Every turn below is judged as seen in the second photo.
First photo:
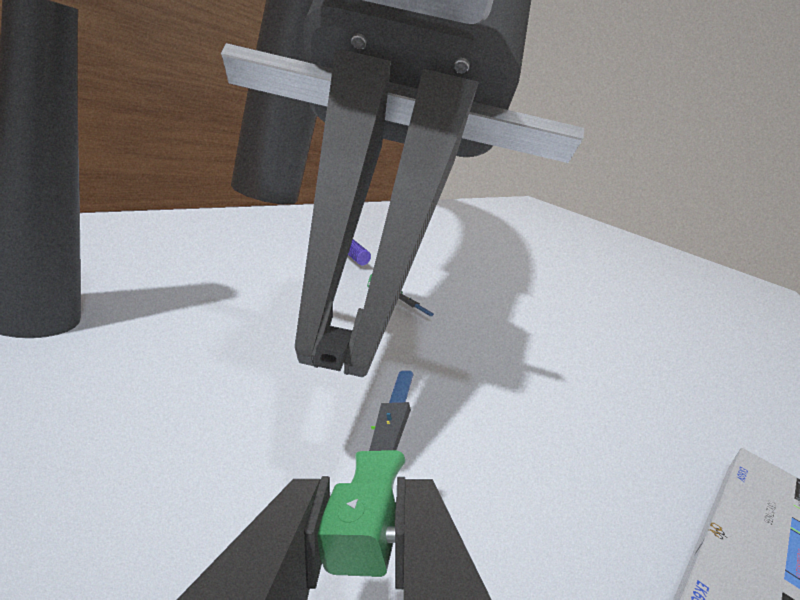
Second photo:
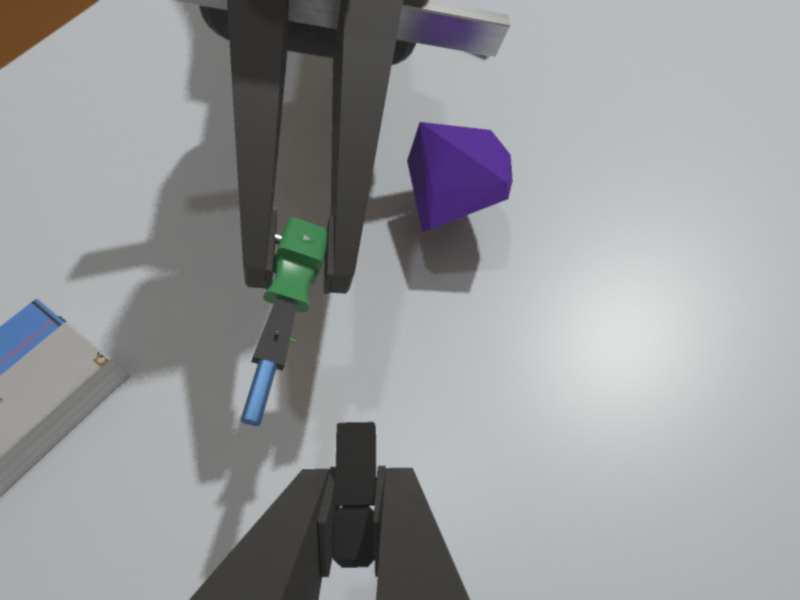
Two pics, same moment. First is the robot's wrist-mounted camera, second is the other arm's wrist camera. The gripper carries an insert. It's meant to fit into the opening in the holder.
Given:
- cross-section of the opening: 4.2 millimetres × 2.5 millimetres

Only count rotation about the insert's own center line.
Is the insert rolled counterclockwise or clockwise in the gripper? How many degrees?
11° clockwise
